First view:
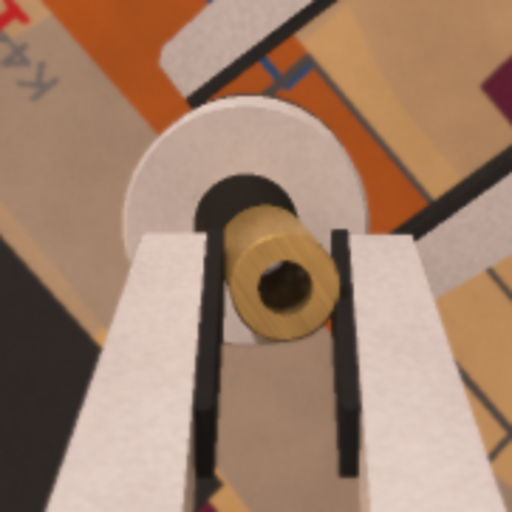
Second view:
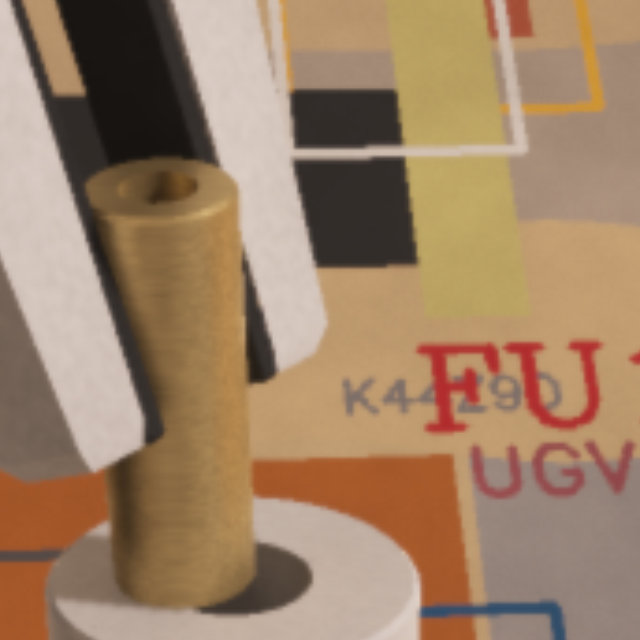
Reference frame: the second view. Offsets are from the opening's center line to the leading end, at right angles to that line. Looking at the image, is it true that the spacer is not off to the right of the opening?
Yes
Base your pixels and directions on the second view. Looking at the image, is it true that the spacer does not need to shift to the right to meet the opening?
No
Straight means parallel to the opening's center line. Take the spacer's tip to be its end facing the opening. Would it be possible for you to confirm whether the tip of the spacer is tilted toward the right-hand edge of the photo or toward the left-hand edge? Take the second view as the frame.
It is tilted toward the right-hand edge.
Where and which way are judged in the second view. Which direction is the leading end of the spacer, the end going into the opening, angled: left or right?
right
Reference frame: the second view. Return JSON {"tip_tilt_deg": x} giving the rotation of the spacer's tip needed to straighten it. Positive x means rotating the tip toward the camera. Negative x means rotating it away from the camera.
{"tip_tilt_deg": 3.9}
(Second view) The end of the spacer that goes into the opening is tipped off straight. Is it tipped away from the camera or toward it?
away
